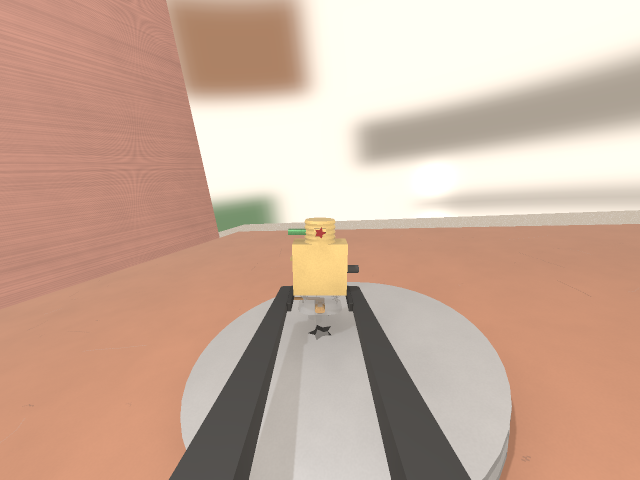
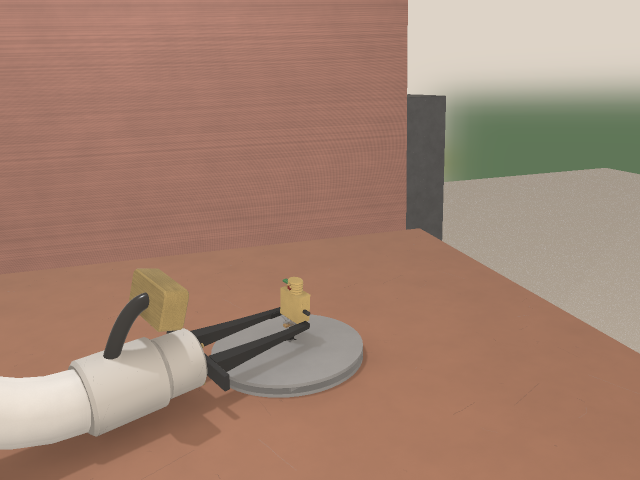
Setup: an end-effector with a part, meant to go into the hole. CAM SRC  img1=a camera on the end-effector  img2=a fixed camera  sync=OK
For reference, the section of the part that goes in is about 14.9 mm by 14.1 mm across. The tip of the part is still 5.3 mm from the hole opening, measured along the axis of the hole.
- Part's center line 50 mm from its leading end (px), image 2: (295, 293)
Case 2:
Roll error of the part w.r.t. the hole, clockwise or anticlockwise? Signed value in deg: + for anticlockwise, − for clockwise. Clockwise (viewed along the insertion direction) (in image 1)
0
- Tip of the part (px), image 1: (320, 318)
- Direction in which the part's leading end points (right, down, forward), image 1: [0.00, 0.97, 0.24]
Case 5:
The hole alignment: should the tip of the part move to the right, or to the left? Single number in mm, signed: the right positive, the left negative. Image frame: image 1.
-0.6
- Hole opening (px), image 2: (289, 339)
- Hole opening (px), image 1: (320, 331)
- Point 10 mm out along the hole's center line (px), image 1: (318, 317)
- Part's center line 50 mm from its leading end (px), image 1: (320, 245)
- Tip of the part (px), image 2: (294, 333)
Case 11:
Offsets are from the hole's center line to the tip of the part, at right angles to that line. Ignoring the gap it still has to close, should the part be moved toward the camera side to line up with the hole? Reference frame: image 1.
Yes
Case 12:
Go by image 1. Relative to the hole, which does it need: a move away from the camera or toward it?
toward
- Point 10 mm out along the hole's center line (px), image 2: (289, 330)
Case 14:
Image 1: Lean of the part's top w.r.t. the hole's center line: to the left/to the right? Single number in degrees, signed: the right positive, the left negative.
+7
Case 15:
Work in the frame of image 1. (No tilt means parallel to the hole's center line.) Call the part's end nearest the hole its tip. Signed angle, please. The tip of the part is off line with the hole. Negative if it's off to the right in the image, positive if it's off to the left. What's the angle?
7°
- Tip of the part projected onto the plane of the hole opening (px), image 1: (320, 325)
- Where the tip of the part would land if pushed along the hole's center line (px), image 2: (294, 337)
